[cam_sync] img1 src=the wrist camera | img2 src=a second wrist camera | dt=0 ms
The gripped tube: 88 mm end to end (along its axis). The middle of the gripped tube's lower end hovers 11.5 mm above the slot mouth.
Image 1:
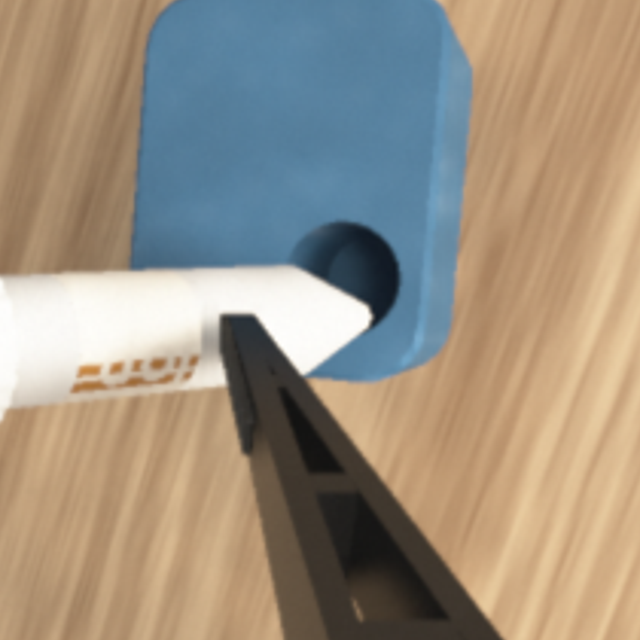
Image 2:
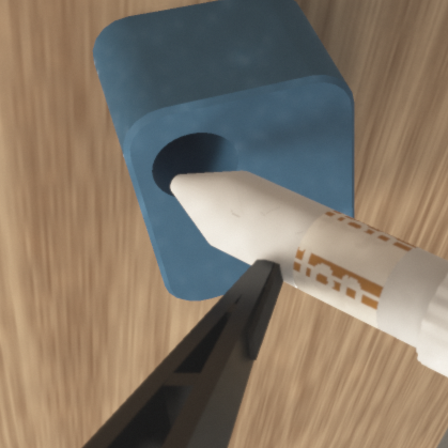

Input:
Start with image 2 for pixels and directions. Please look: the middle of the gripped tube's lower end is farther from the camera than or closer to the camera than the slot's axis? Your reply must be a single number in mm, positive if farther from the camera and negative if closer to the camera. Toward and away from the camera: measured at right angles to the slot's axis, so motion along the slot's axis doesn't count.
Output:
-7
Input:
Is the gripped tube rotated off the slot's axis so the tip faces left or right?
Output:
left
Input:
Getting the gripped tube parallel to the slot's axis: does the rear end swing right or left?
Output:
left
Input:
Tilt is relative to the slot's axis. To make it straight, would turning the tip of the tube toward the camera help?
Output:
Yes
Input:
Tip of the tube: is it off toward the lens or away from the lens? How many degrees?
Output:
Away from the lens, 3°
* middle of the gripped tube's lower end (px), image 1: (359, 316)
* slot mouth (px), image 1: (340, 279)
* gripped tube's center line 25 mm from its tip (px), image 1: (253, 324)
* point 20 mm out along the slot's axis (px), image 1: (317, 277)
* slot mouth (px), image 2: (196, 166)
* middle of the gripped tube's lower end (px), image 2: (178, 183)
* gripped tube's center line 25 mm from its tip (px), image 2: (256, 221)
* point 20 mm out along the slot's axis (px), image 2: (216, 219)
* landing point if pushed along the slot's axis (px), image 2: (167, 153)
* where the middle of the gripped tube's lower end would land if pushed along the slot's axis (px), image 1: (371, 316)
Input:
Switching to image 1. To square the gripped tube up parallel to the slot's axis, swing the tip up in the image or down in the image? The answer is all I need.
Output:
down
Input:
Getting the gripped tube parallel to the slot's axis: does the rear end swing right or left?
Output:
right
